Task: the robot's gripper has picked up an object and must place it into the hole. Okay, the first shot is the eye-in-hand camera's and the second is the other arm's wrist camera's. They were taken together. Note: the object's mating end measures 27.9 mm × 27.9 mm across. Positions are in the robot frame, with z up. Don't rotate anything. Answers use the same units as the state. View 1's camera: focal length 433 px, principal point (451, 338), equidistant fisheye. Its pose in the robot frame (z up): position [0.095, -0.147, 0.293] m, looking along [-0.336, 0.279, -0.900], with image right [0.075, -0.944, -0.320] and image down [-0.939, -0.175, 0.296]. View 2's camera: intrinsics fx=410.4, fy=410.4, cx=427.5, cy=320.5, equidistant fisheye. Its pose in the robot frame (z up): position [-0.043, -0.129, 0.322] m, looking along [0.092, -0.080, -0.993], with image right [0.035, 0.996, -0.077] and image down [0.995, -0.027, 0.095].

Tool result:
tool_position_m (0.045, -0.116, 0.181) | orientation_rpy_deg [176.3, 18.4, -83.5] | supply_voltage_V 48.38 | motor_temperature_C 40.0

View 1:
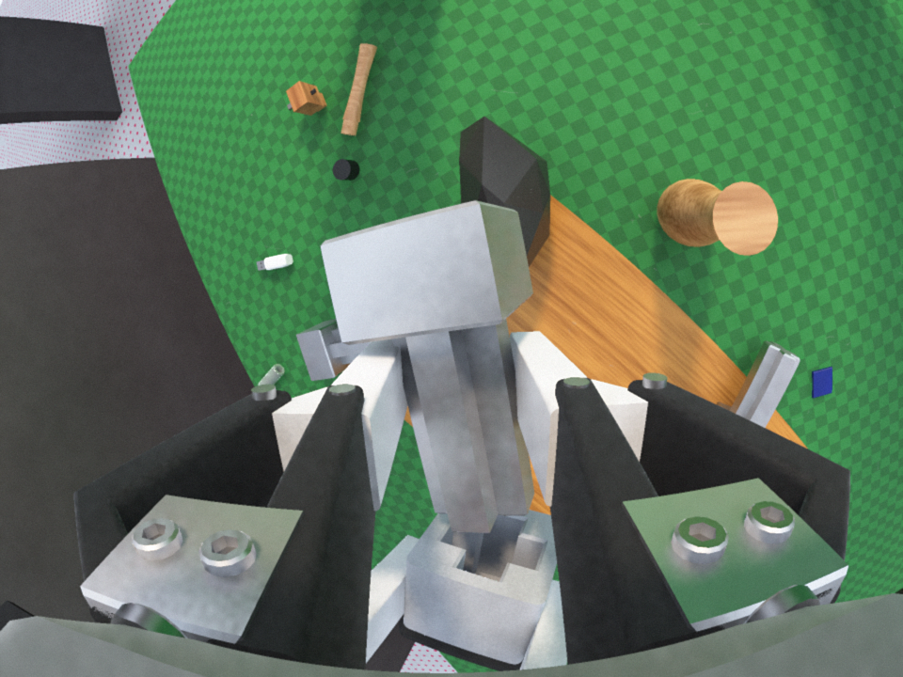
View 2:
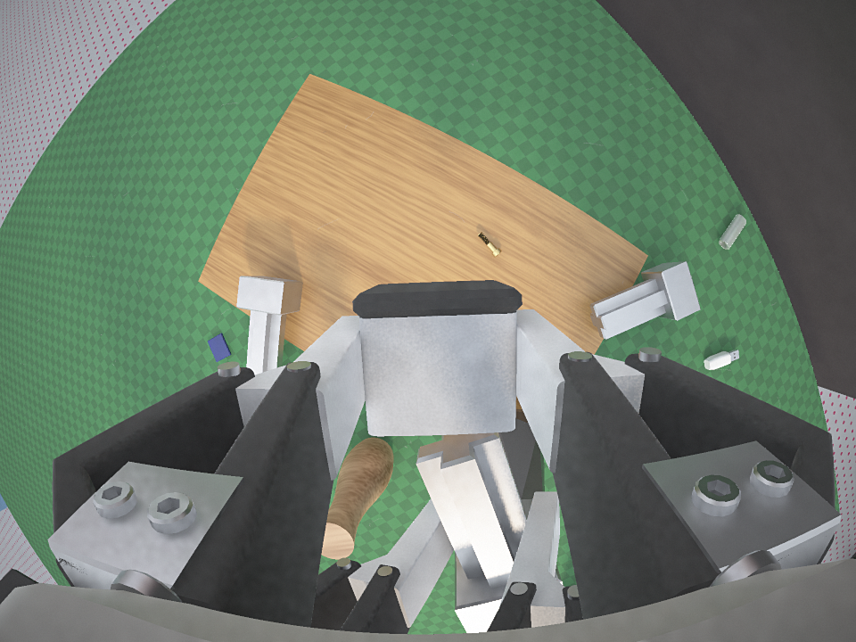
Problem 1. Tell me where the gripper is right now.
(0.045, -0.116, 0.181)
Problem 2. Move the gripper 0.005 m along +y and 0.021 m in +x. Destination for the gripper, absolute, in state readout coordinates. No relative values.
(0.066, -0.111, 0.181)
